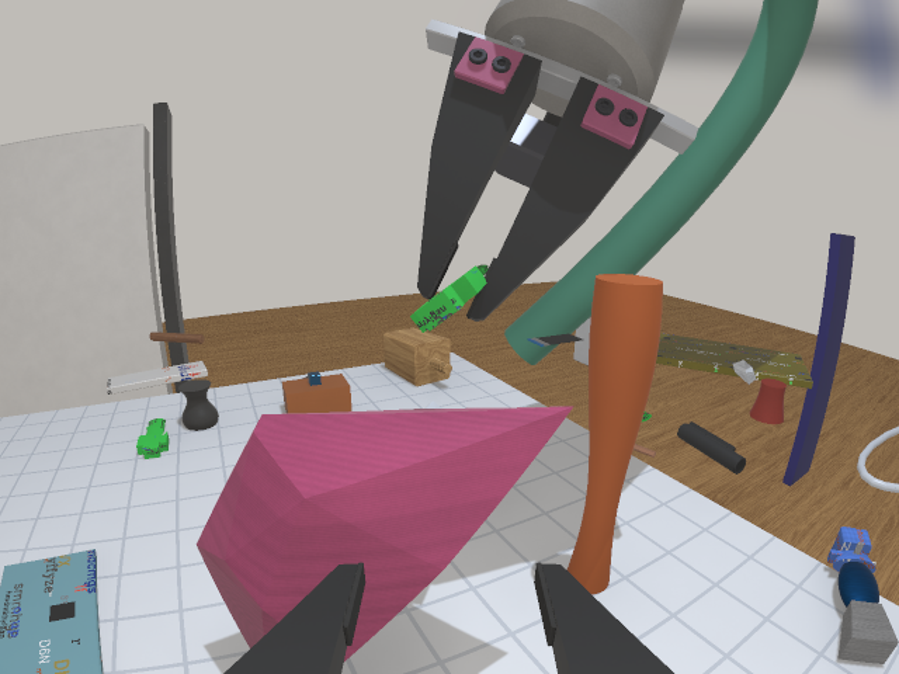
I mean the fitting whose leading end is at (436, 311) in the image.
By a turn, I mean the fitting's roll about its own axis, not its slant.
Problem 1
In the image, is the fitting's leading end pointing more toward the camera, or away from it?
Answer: toward
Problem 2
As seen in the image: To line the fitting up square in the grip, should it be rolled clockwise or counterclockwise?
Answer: counterclockwise
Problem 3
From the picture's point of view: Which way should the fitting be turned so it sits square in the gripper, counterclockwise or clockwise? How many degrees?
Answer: counterclockwise, 29.2 degrees
